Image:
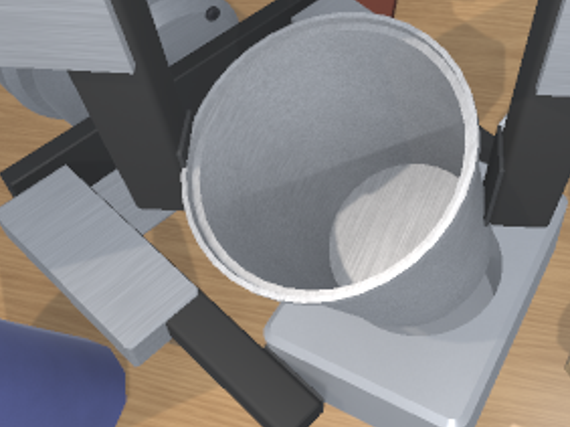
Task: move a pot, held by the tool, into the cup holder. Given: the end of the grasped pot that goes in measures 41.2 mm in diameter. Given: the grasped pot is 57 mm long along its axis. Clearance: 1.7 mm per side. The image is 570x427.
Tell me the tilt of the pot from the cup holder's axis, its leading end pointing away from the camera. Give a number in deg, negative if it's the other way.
17

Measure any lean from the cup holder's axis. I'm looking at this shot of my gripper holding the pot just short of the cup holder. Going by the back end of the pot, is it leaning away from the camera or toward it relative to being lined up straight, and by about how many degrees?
Toward the camera, 17°

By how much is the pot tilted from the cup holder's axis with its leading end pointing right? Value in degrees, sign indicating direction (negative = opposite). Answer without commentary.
15

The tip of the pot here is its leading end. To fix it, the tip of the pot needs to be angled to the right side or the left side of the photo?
It needs to be angled to the left side.

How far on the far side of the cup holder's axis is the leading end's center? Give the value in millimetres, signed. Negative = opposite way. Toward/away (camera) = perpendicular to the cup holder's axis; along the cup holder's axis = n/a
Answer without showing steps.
-6.4

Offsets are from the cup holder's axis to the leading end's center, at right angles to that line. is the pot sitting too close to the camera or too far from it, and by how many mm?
too close to the camera, 6.4 mm
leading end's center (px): [407, 241]
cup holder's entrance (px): [418, 259]
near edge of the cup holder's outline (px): [417, 336]
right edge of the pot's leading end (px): [492, 235]
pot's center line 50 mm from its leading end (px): [336, 162]
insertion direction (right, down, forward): [0.00, 0.61, 0.79]
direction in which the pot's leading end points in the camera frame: [0.25, 0.35, 0.90]
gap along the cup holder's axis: 18.1 mm
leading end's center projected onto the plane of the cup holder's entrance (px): [407, 280]
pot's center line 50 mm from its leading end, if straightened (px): [407, 92]
